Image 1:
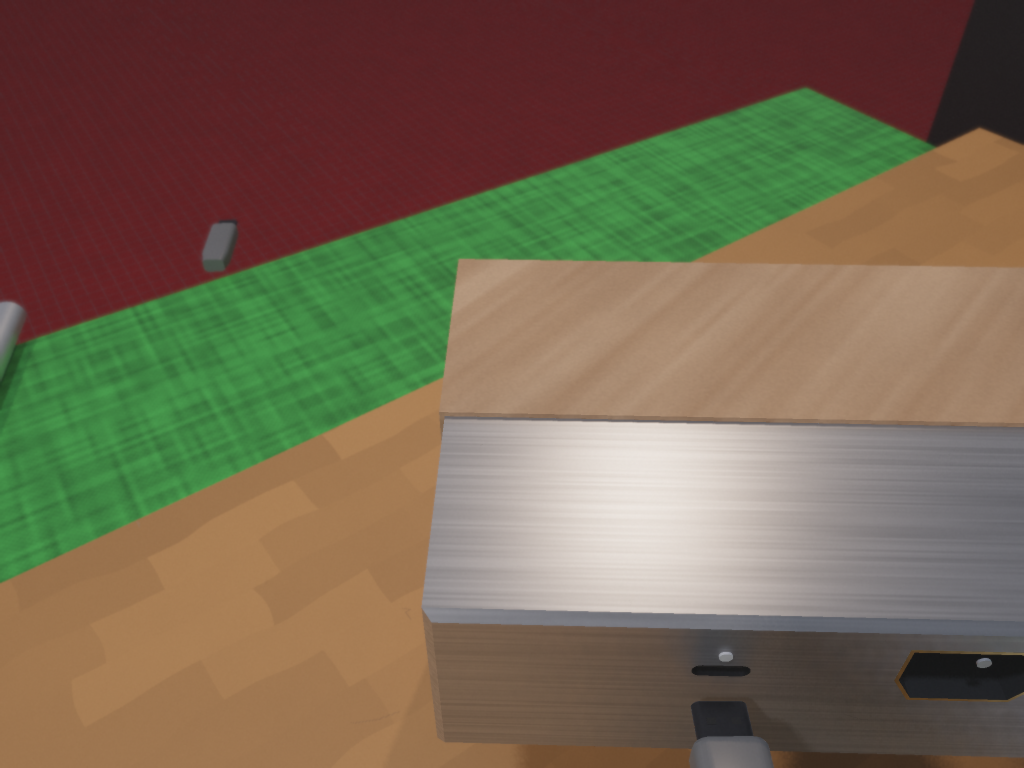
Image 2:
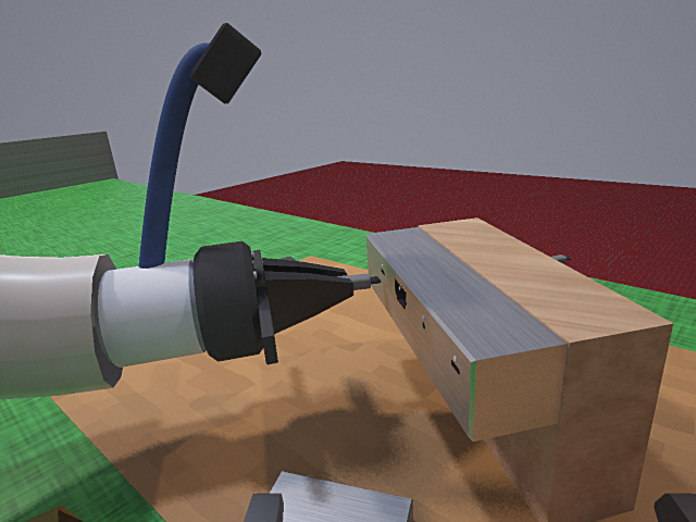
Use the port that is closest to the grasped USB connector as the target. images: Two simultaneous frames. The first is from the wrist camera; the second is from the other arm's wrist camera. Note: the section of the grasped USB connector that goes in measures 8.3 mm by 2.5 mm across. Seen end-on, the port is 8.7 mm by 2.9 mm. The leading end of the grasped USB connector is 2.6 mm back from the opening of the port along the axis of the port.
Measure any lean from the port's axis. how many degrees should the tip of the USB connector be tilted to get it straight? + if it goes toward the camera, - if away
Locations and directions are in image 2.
+3°
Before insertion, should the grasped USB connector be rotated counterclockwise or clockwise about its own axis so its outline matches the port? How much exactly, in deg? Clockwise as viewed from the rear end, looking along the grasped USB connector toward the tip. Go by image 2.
0°
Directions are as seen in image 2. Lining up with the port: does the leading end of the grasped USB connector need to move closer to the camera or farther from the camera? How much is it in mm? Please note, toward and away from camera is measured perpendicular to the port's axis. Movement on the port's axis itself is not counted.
2.0 mm closer
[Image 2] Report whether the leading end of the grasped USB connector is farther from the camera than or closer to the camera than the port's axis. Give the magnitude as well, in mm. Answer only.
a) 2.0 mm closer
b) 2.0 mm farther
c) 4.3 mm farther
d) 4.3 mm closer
b
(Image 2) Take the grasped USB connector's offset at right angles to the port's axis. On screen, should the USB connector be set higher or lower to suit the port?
higher
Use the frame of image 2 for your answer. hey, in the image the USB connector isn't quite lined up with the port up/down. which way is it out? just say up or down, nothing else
down
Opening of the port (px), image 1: (720, 670)
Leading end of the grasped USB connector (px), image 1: (718, 704)
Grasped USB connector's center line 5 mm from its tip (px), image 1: (724, 736)
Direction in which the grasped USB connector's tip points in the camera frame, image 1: [-0.01, -0.63, 0.78]
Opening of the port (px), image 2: (382, 271)
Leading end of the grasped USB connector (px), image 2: (379, 279)
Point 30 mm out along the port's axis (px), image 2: (336, 278)
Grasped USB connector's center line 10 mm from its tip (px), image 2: (364, 281)
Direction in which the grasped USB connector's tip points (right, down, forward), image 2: [0.97, -0.10, 0.21]
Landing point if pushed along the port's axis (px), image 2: (383, 279)
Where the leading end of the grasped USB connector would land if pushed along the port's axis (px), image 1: (715, 688)
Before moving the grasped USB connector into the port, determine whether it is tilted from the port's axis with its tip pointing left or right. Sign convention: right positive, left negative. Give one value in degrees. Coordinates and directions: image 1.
-3
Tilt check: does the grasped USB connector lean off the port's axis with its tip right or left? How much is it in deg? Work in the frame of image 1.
3° left
